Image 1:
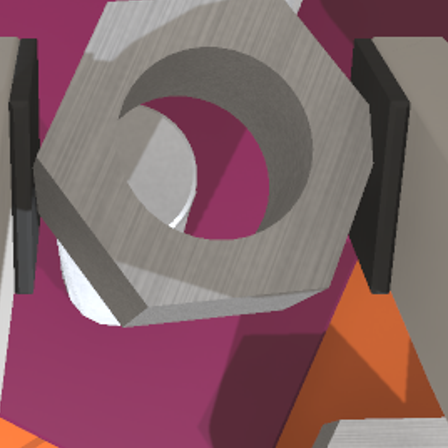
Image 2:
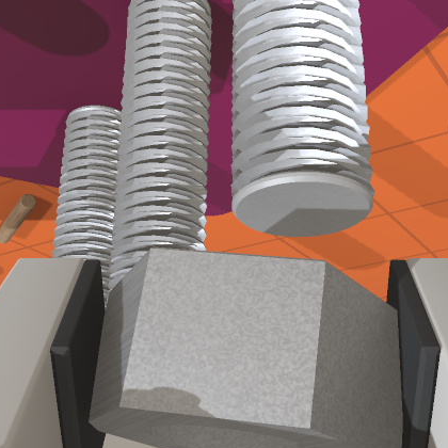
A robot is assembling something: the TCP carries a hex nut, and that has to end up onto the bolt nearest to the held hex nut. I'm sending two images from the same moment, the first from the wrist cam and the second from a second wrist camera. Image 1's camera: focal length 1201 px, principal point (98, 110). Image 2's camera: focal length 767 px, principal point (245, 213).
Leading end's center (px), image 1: (182, 180)
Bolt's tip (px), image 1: (122, 172)
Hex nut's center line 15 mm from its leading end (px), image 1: (211, 146)
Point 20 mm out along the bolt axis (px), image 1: (125, 127)
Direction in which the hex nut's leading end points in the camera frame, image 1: [-0.13, 0.29, 0.95]
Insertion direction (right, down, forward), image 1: [0.00, 0.30, 0.95]
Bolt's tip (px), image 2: (302, 211)
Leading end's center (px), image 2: (254, 302)
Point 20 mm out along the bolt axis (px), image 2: (307, 356)
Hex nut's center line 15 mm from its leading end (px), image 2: (237, 426)
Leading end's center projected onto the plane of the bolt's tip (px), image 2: (253, 196)
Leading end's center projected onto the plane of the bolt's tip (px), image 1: (175, 208)
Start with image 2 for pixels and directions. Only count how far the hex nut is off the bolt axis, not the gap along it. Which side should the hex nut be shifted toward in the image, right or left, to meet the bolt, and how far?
Right, 6 mm
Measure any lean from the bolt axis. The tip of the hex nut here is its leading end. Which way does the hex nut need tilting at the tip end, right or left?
Left
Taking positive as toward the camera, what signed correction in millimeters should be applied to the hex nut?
-5 mm
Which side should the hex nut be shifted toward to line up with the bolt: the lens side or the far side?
the far side
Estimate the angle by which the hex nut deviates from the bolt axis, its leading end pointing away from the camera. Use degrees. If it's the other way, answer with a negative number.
0.7
